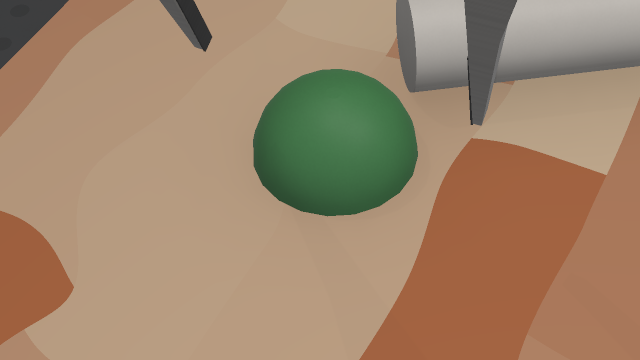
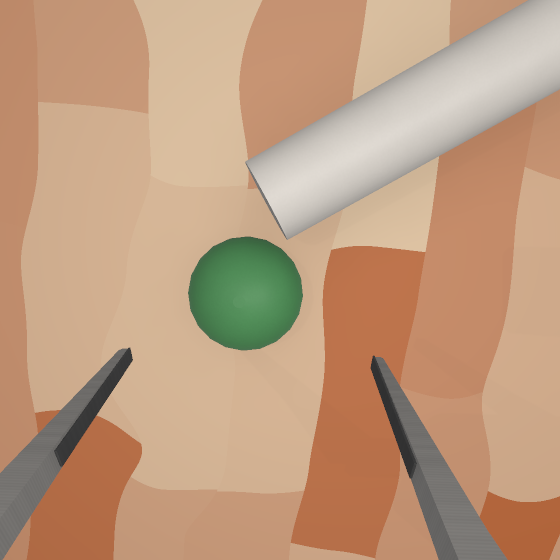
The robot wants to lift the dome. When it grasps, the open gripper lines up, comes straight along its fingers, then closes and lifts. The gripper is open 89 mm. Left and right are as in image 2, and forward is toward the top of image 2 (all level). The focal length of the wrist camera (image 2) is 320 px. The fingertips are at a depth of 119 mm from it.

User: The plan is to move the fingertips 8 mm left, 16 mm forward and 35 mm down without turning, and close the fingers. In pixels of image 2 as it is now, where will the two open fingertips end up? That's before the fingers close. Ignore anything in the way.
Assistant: [147, 296] and [333, 302]

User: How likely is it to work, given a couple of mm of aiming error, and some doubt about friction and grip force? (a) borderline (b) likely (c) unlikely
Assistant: a

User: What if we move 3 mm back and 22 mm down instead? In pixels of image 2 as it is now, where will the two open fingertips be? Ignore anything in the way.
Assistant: [155, 345] and [357, 352]

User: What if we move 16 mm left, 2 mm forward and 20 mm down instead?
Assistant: [115, 335] and [321, 342]

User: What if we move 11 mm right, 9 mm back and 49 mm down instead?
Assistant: [197, 341] and [366, 346]

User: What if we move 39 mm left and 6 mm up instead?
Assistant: [13, 357] and [264, 366]

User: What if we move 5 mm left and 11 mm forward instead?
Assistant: [117, 324] and [359, 332]
